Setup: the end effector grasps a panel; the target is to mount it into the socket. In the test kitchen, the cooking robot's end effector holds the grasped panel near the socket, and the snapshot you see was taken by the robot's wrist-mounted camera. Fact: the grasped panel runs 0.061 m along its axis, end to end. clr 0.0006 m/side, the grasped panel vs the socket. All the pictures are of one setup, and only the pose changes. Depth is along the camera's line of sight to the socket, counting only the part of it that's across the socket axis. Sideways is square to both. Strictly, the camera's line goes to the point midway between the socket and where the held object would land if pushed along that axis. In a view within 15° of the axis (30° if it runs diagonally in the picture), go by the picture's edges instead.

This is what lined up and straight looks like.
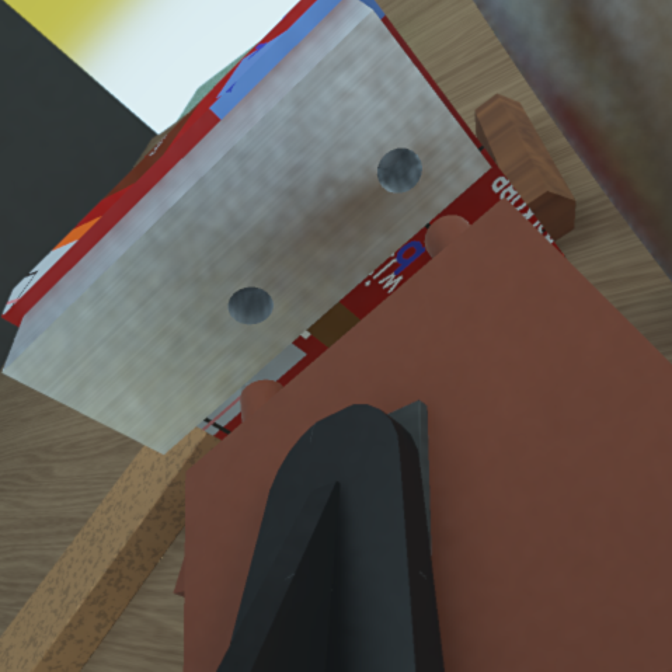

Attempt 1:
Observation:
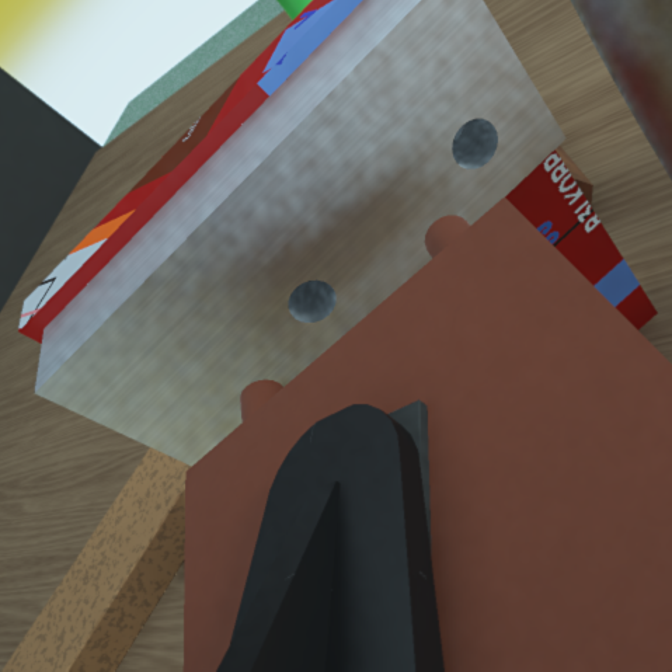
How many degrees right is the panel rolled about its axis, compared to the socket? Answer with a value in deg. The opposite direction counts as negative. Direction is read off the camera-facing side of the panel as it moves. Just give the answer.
0.0

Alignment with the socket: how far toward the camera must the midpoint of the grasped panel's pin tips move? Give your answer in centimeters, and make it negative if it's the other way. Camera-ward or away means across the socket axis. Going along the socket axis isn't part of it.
+0.07

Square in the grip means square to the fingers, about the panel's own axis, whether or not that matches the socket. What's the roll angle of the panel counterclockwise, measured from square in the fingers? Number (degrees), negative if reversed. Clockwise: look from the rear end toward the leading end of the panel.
0.0

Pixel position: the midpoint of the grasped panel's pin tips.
[351, 318]

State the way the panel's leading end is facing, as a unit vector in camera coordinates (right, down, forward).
[-0.28, -0.56, 0.78]

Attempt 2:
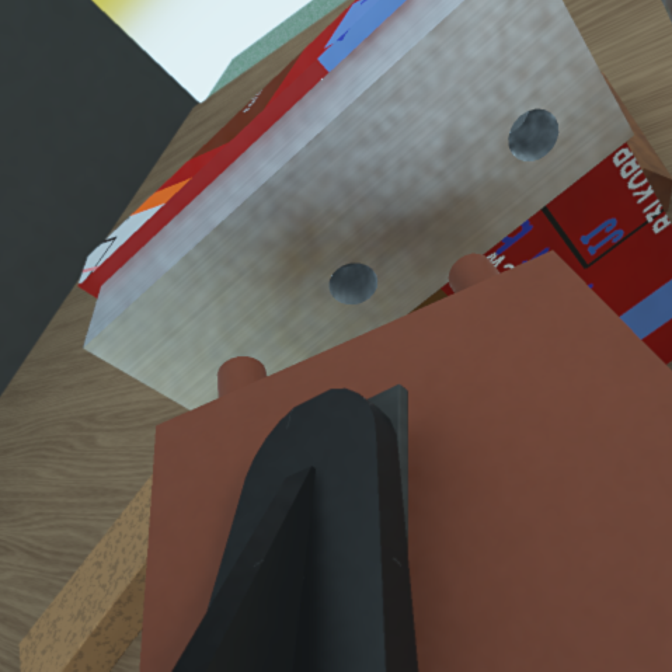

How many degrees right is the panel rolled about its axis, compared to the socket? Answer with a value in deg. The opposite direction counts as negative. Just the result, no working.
+20.3

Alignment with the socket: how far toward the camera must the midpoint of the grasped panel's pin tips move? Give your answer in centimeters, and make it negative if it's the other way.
+0.43

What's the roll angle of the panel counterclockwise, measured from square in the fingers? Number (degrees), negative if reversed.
-20.3

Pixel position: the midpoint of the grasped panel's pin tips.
[356, 322]

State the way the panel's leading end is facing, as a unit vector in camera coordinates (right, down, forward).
[-0.28, -0.56, 0.78]

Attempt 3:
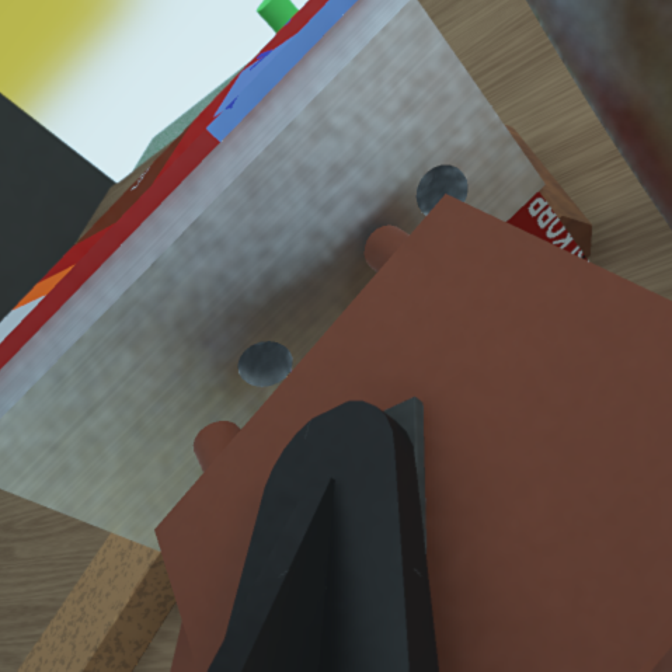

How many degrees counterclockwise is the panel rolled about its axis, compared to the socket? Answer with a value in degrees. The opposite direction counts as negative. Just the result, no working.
0.0

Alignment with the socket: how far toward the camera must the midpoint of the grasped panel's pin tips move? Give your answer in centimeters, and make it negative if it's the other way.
+0.34

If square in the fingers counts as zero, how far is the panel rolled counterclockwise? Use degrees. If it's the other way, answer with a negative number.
+0.4

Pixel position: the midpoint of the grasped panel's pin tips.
[300, 342]

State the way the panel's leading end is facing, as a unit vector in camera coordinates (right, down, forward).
[-0.52, -0.43, 0.74]
